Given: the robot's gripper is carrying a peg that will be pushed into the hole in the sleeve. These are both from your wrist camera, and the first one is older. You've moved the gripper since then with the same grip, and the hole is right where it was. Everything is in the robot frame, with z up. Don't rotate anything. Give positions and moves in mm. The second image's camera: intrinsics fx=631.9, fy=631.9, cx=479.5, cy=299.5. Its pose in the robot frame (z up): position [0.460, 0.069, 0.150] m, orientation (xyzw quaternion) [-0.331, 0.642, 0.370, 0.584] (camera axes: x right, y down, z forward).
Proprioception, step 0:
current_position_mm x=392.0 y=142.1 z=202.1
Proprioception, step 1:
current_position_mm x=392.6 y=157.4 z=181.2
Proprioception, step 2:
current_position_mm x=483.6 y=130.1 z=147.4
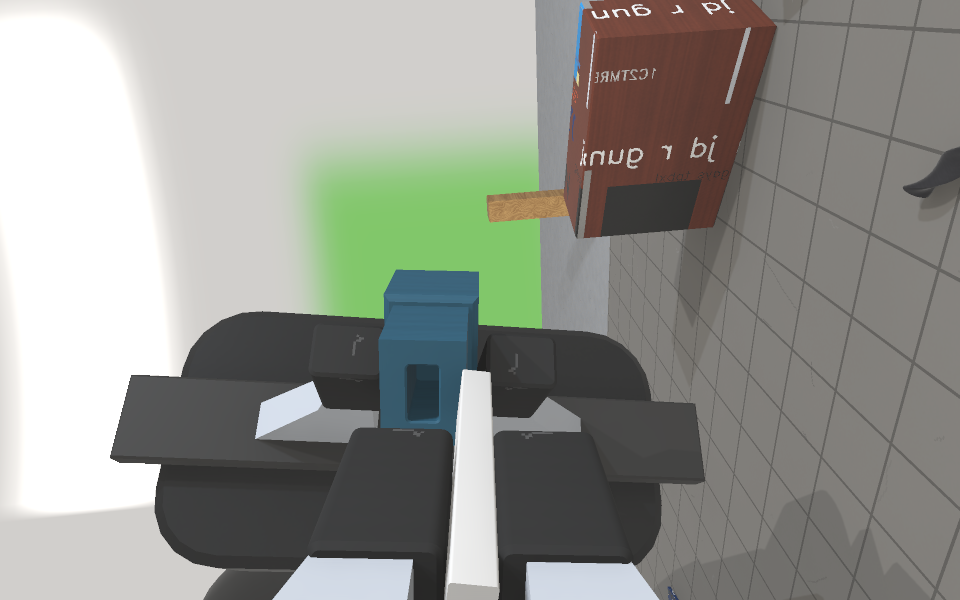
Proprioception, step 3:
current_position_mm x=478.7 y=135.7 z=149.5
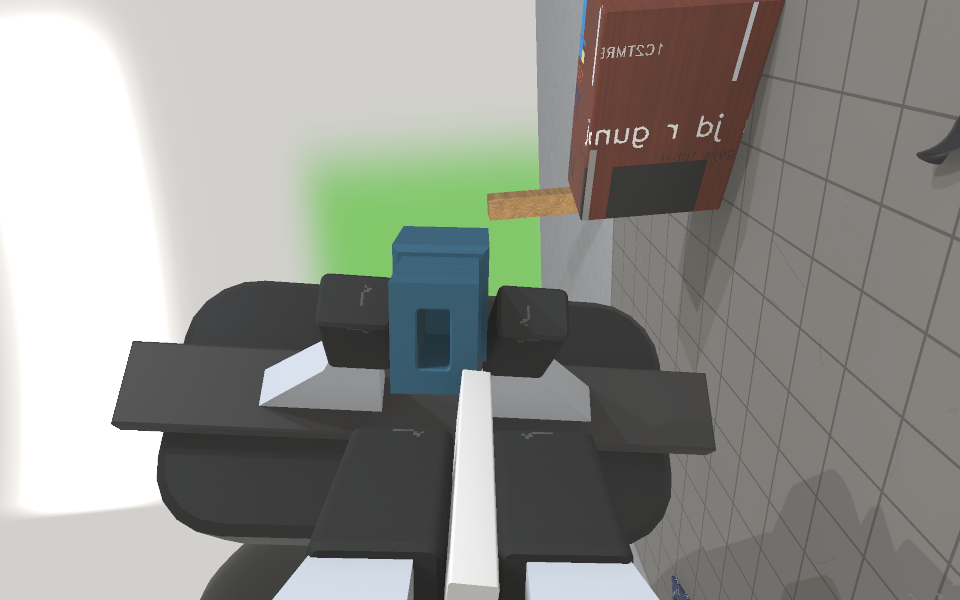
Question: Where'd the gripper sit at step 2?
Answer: x=483.6 y=130.1 z=147.4
